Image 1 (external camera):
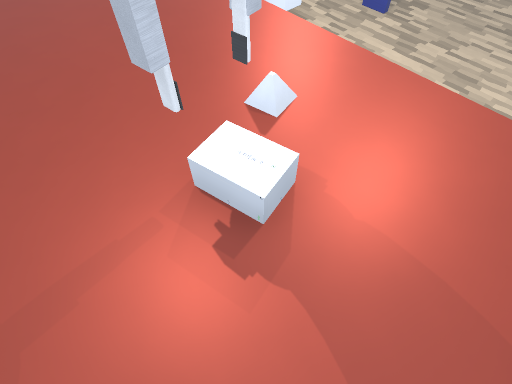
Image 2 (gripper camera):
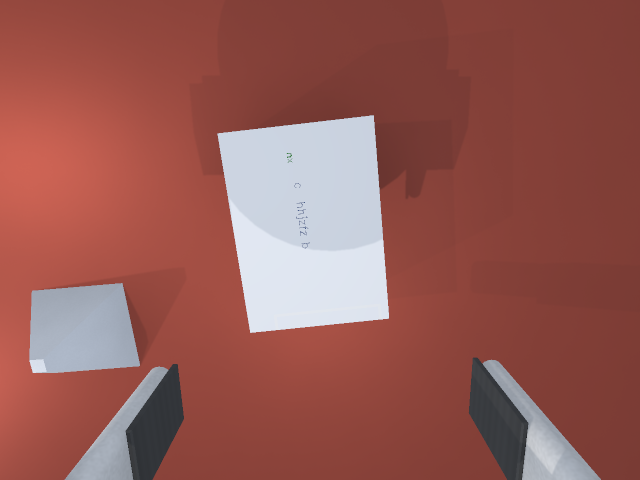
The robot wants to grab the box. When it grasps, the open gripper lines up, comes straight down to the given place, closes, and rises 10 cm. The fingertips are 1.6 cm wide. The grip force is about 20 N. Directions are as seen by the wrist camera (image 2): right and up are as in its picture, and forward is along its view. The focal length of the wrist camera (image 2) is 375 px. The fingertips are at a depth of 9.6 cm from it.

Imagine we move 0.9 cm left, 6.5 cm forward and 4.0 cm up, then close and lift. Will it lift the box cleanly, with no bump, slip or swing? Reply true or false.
false
